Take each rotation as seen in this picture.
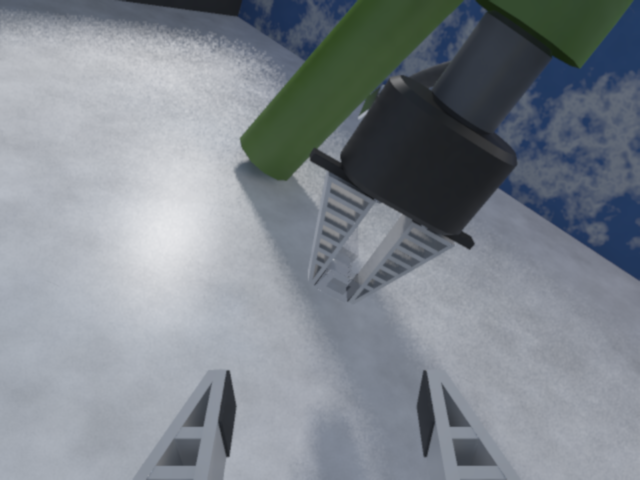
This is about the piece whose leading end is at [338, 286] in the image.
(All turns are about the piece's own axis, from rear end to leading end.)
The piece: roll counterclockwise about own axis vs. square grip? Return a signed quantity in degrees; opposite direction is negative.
-3
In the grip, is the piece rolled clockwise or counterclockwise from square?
Clockwise
